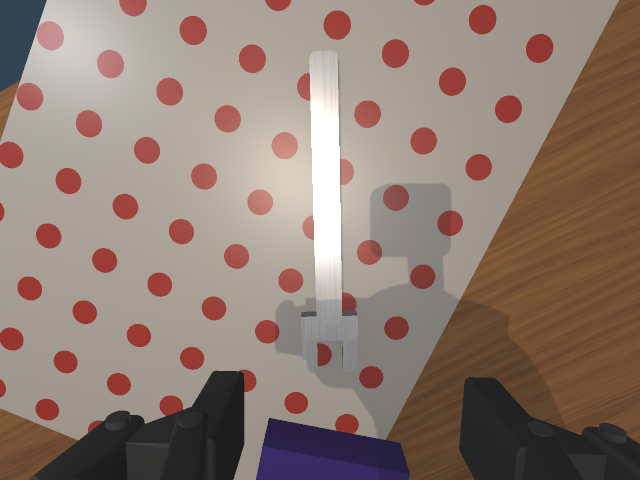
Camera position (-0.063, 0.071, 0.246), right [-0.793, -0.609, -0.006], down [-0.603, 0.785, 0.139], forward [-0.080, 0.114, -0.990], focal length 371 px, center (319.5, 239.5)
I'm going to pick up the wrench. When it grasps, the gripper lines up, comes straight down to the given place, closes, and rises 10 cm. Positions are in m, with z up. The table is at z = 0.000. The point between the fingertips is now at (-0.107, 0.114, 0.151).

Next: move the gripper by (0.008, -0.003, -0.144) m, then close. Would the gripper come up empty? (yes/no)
no

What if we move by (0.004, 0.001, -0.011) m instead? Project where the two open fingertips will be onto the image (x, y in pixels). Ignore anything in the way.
(238, 382) and (434, 387)

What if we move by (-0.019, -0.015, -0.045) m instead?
(328, 340) and (479, 343)

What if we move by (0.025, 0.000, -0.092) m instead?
(241, 275) and (357, 278)

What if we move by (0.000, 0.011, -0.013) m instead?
(233, 410) and (424, 415)
